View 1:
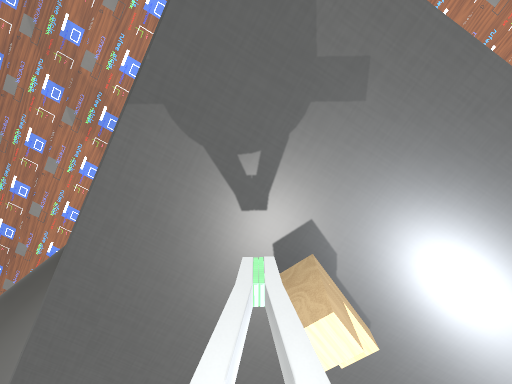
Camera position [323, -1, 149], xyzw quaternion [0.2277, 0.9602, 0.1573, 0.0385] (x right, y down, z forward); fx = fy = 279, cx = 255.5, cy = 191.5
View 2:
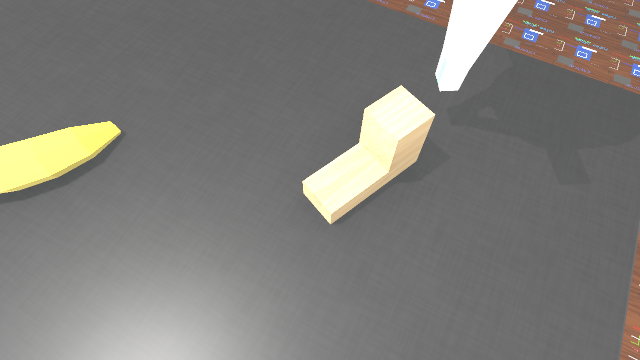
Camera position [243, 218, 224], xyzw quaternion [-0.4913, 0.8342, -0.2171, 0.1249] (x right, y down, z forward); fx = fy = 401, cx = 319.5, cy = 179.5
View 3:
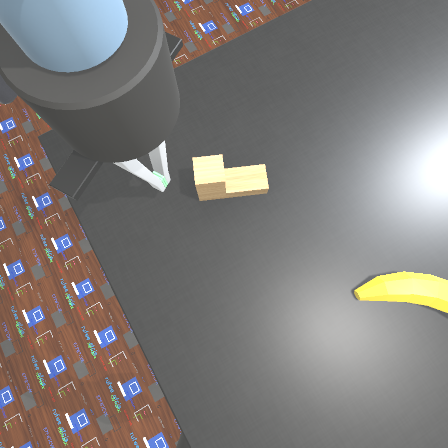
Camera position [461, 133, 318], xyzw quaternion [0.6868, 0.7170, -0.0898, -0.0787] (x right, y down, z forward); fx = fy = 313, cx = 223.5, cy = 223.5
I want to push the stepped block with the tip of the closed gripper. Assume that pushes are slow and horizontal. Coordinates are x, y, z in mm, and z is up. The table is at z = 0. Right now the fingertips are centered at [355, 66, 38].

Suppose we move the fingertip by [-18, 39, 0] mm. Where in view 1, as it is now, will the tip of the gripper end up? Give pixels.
[327, 313]

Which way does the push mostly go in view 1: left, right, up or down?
right

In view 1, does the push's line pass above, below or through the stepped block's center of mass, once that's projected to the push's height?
Above it

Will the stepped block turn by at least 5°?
Yes.
